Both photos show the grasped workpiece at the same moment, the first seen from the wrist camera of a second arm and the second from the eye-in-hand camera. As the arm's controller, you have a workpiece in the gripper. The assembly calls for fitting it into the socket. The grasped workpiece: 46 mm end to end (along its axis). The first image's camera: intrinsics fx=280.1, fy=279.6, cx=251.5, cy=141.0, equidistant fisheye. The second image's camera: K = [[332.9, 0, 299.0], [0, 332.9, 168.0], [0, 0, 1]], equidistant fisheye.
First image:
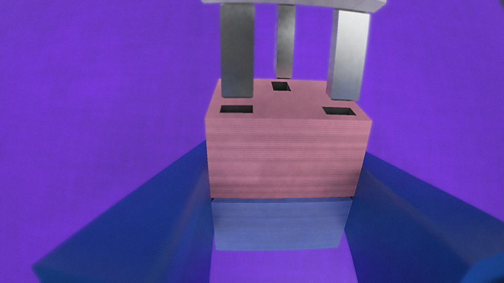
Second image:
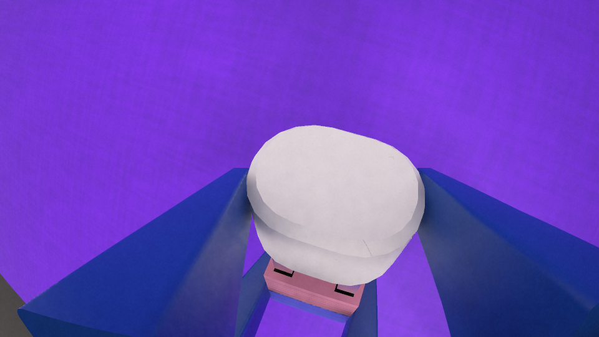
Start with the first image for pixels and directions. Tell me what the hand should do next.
It's lined up and straight, so push it straight in.

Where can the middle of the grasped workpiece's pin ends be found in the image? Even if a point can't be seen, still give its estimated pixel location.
(285,83)

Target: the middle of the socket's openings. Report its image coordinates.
(283,95)

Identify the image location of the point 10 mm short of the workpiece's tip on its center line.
(287,42)

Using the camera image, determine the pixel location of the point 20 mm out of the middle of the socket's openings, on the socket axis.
(288,11)

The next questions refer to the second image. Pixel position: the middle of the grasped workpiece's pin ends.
(324,251)

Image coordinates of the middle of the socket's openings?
(323,254)

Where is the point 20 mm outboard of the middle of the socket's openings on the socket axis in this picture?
(327,231)

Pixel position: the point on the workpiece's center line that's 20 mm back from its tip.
(329,227)

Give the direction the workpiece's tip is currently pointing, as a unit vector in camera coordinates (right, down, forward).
[0.00, 0.58, 0.82]

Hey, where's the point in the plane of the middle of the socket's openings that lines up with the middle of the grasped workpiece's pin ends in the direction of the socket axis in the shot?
(324,254)

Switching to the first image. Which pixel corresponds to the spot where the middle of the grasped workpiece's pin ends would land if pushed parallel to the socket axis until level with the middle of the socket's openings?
(284,95)
